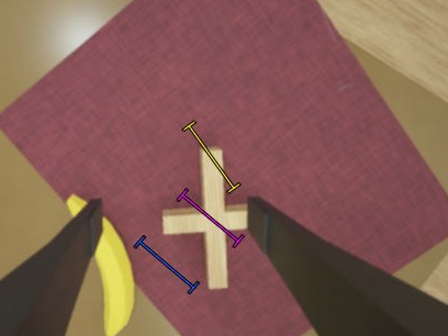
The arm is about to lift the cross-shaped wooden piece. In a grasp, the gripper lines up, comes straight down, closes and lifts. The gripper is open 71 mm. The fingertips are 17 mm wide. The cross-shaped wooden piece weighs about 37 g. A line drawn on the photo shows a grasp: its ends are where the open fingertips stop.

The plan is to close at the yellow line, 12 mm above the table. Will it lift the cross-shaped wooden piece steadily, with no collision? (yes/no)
no
